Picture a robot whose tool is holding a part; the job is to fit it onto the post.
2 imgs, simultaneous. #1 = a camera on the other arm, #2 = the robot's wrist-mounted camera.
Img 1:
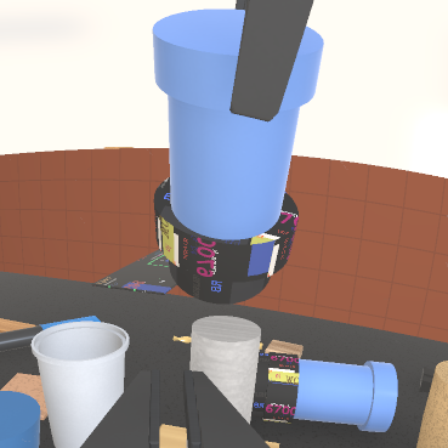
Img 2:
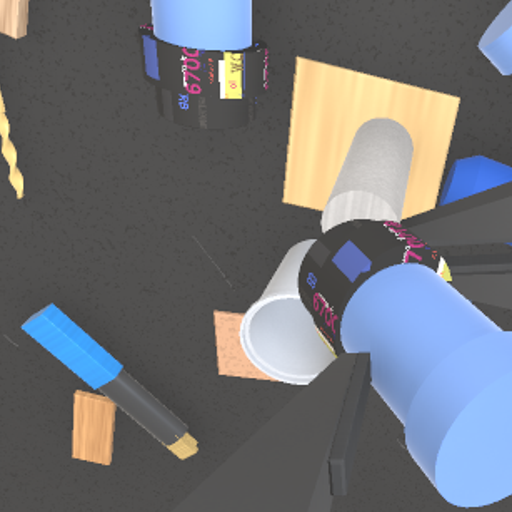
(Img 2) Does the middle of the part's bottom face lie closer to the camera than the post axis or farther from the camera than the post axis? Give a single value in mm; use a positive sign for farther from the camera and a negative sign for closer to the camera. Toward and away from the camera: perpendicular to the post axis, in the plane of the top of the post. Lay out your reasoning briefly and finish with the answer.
Img 2: leading end at (353, 273), post at (360, 226)
Img 1: leading end at (220, 264), post at (226, 328)
Let g be the gap along the axis, d the offset away from img 2's camera, and s the offset to the right in img 2
s ≈ 1.6 mm
In img 2 it looks 11.3 mm out along the axis: 0.47 g + 0.89 d - 0.01 s = 11.3
In img 1 it looks 17.6 mm out along the axis: 0.93 g + 0.08 d - 0.36 s = 17.6
Solving: g = 19.3 mm, d = 2.5 mm
Answer: 2.5
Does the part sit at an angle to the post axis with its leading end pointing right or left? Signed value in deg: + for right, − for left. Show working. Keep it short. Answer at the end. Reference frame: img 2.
Leading end at (353, 273)
50 mm back along its center line: (462, 386)
If it were straight, that would be at (315, 410)
The difference has a component of 136.3 px right
At about 5.26 px/mm, that's 136.3 / 5.26 = 25.9 mm
Its tail end leans asin(25.9 / 50) = 31° that way, so its leading end points left
Answer: -31
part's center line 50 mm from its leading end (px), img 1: (233, 101)
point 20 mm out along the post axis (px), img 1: (231, 262)
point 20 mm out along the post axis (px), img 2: (349, 263)
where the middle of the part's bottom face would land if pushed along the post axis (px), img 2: (363, 236)
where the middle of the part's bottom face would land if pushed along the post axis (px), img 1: (216, 328)
